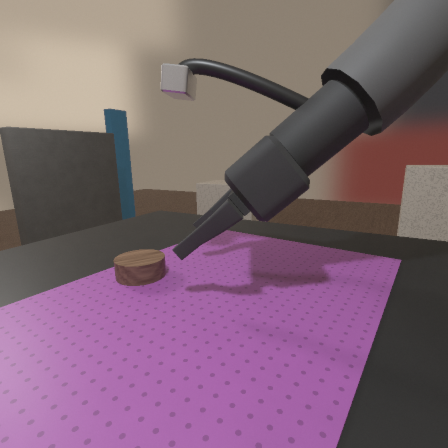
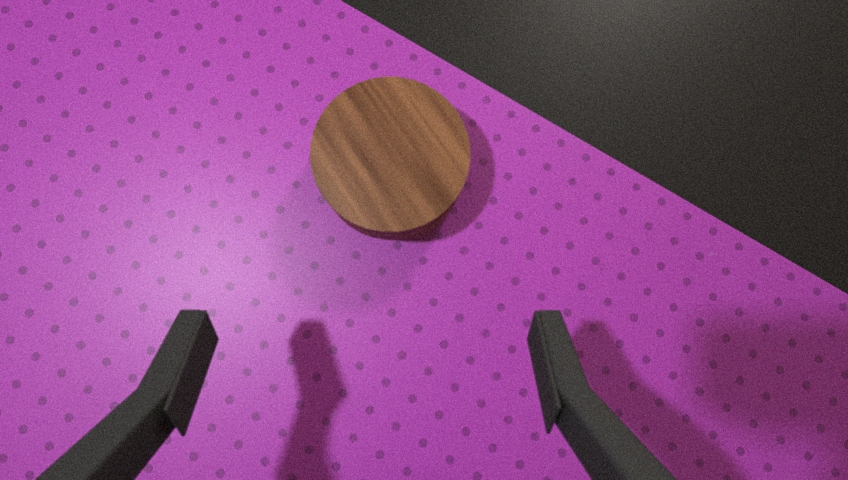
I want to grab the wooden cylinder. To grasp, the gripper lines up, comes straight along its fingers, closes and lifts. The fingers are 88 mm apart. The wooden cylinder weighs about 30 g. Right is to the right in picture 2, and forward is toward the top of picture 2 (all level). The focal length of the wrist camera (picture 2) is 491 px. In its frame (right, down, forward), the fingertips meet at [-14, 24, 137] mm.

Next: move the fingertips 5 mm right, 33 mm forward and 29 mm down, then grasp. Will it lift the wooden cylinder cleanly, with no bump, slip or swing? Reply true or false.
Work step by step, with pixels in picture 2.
Open fingertips: [267, 222] and [521, 224]
Their height above the table: 15 mm
Way in: clear.
The fingers overlap it by 7 mm from their tips.
They meet a corner or a slope.
That's too steep for friction to hold.
Answer: false

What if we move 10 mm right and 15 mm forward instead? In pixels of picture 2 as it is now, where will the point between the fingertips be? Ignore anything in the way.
[409, 272]

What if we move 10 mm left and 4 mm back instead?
[336, 340]

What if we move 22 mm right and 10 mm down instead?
[450, 323]
